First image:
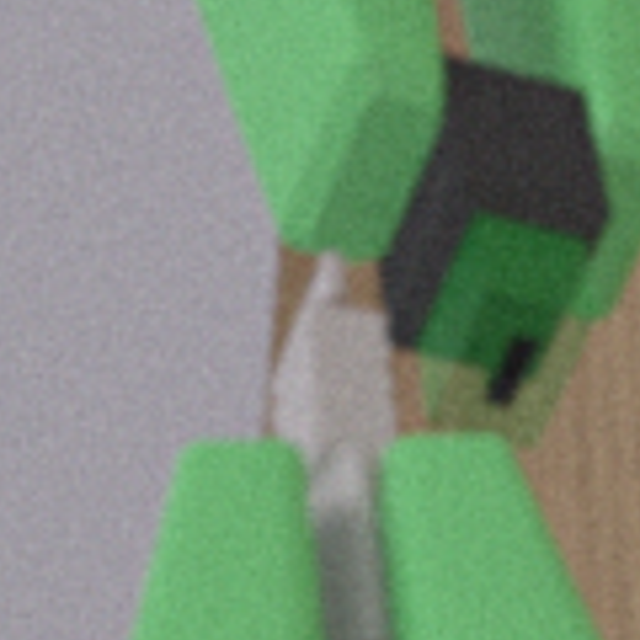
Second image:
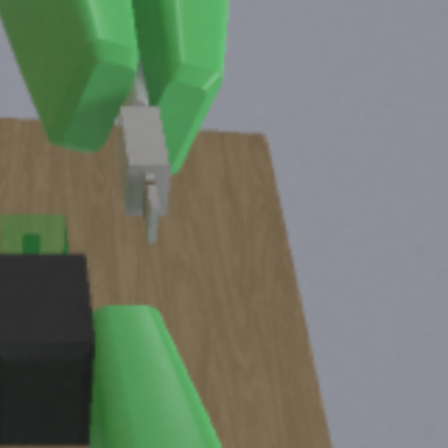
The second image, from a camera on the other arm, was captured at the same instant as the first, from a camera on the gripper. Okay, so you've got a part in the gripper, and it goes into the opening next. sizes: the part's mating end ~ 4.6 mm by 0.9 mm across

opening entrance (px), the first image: (511, 371)
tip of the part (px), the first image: (321, 282)
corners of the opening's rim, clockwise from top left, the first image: (514, 334), (540, 340), (509, 407), (484, 401)
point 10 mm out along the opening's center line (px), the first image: (529, 481)
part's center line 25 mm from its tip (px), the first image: (345, 575)
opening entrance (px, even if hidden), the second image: (31, 254)
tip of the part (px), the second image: (153, 225)
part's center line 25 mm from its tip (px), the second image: (132, 102)
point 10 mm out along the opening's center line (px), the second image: (27, 201)
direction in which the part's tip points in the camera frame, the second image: [0.00, 0.56, -0.83]
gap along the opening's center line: 0.6 mm
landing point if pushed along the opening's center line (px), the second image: (154, 228)
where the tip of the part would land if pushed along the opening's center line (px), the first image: (321, 275)

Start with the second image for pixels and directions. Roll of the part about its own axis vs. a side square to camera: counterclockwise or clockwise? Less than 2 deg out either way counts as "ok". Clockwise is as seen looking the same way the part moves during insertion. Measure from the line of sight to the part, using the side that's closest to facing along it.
counterclockwise

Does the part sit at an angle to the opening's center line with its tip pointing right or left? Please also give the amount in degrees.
0 deg

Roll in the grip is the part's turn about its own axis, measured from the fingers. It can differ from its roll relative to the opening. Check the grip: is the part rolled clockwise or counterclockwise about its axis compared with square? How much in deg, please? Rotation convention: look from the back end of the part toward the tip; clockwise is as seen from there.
clockwise, 17 deg

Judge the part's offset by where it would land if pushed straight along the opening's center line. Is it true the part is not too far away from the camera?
Yes

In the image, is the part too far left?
No

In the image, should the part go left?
Yes
